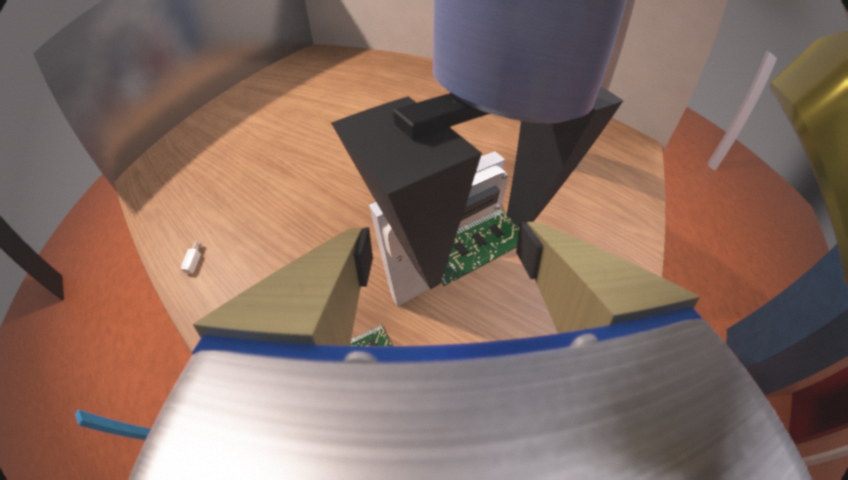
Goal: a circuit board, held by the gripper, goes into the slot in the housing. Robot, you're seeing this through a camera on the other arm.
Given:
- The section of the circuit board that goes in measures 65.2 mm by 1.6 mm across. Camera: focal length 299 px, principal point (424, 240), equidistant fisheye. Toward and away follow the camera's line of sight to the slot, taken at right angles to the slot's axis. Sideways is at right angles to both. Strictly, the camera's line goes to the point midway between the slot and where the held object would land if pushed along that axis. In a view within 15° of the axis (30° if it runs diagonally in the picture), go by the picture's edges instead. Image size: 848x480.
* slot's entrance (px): (456, 218)
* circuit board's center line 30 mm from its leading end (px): (488, 260)
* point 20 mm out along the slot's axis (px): (474, 238)
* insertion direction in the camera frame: [-0.53, -0.69, 0.50]
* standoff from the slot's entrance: 8.4 mm
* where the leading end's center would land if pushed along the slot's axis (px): (454, 218)
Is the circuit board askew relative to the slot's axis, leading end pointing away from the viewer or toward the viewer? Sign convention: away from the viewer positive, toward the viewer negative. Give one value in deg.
3
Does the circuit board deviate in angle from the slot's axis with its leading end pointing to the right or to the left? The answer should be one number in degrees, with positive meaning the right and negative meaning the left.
1
